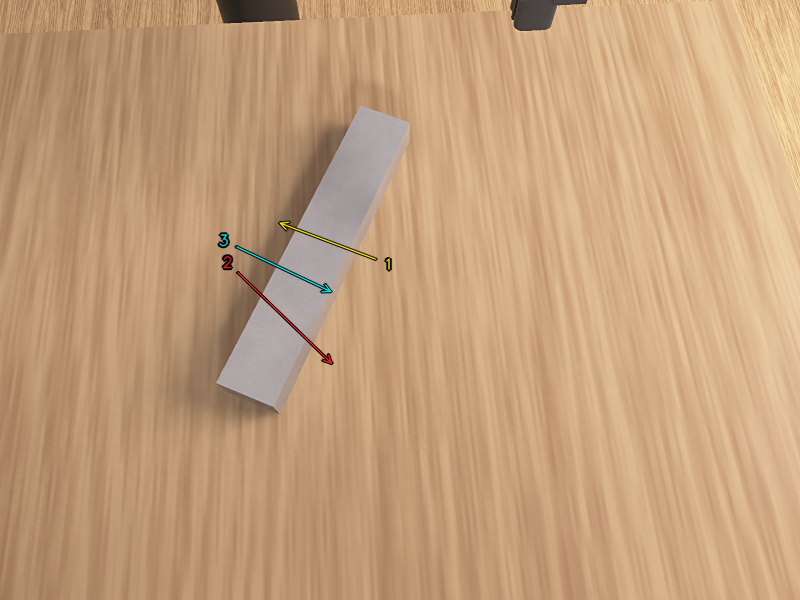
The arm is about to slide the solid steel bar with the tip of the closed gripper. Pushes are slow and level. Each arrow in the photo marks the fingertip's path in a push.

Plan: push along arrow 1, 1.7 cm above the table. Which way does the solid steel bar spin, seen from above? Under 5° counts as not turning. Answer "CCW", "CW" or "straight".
CCW
